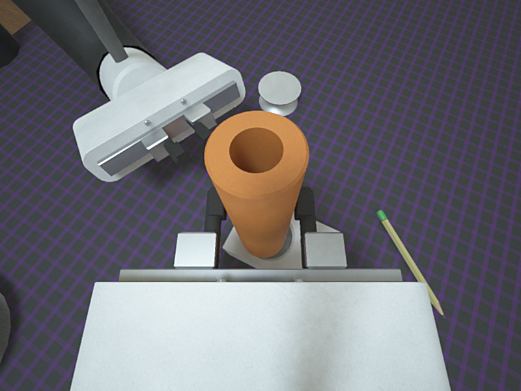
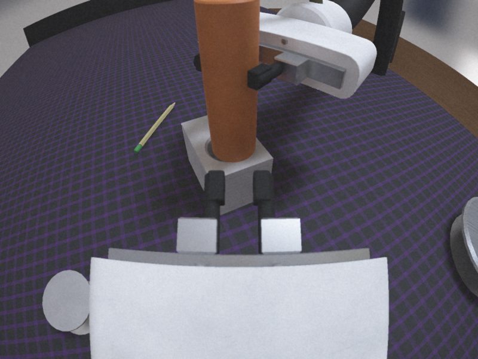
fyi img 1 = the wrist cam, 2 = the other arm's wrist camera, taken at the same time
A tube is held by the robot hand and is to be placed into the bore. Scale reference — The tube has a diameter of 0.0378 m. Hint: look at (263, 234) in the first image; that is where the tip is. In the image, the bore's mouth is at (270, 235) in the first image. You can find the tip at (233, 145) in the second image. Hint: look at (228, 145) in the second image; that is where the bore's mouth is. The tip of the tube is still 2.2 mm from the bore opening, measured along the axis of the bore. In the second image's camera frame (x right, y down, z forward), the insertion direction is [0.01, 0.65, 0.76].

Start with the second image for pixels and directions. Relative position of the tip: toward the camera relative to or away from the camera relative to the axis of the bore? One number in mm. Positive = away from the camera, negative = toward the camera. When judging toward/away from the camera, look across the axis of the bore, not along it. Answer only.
-4.0

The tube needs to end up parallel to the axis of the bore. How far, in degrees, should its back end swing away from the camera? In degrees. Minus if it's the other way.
+3.4

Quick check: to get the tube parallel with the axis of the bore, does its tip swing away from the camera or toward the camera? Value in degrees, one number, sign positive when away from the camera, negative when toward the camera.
-3.4

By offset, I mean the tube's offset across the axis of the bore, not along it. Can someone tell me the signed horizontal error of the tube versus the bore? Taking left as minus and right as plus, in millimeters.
+4.6 mm

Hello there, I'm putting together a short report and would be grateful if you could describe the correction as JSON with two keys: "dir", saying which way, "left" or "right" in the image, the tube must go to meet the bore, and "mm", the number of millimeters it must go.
{"dir": "left", "mm": 4.6}
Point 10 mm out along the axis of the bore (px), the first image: (270, 233)
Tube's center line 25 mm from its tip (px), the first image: (262, 226)
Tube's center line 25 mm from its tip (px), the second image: (232, 123)
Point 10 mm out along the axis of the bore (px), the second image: (228, 136)
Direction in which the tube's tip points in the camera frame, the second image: [0.02, 0.60, 0.80]
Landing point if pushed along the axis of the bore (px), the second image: (233, 147)
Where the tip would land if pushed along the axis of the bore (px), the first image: (263, 235)

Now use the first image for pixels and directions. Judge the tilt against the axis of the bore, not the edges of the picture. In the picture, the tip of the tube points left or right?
right
